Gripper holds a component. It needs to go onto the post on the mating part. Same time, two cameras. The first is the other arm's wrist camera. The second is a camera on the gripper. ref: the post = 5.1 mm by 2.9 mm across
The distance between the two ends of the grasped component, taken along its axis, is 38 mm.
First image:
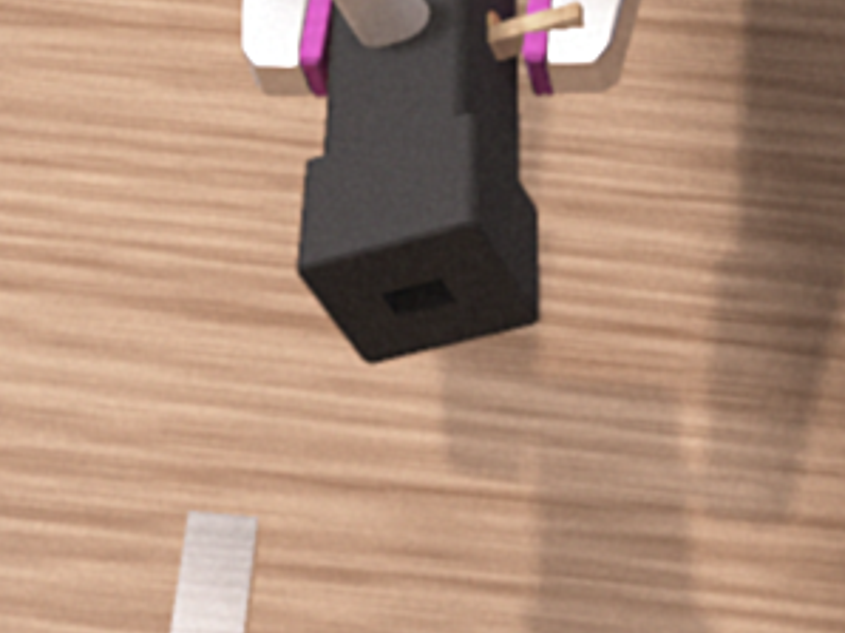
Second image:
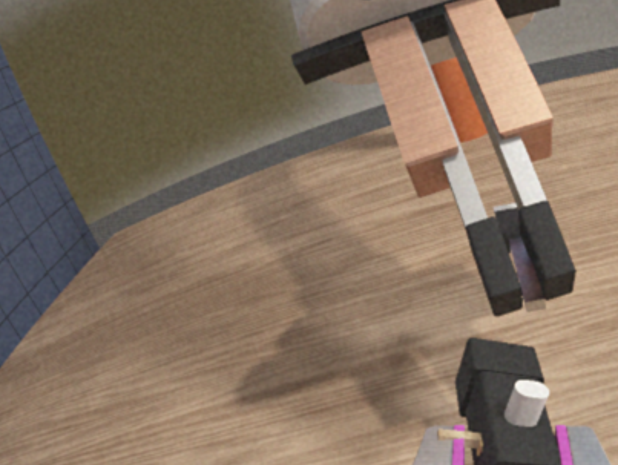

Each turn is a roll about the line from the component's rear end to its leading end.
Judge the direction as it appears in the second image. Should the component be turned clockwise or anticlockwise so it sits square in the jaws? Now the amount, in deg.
15 deg anticlockwise
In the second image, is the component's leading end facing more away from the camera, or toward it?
away
